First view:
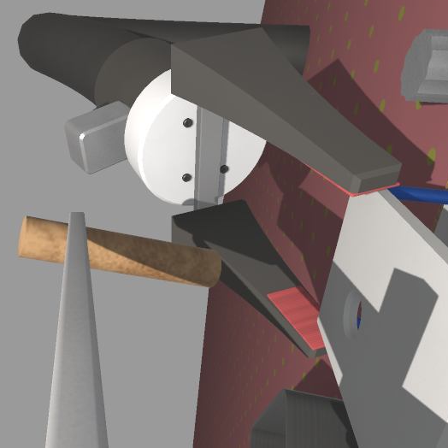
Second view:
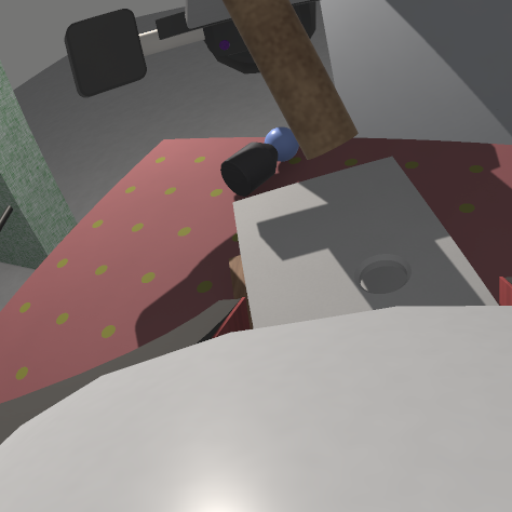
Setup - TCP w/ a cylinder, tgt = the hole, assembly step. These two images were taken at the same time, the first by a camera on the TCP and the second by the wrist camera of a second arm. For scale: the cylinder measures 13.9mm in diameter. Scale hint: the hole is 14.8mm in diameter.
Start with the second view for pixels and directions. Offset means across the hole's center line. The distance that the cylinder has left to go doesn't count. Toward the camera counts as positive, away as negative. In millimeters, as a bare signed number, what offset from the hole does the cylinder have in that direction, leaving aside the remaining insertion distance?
4.3
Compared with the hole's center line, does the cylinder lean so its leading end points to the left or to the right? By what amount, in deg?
17° right
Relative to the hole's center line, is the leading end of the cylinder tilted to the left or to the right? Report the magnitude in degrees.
17° right
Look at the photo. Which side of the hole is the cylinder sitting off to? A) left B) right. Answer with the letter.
A
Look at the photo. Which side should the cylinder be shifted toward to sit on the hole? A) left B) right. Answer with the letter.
B
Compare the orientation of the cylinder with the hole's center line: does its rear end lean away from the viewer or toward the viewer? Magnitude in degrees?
21° away
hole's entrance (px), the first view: (351, 314)
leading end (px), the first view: (211, 268)
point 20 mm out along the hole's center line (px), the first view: (289, 304)
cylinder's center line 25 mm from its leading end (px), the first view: (148, 257)
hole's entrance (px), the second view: (382, 273)
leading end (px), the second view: (332, 145)
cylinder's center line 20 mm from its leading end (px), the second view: (293, 72)
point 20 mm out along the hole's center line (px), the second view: (374, 221)
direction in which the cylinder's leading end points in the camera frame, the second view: [0.44, 0.83, 0.34]
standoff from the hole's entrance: 47.8 mm
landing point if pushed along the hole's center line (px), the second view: (361, 287)
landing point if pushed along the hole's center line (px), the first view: (355, 290)
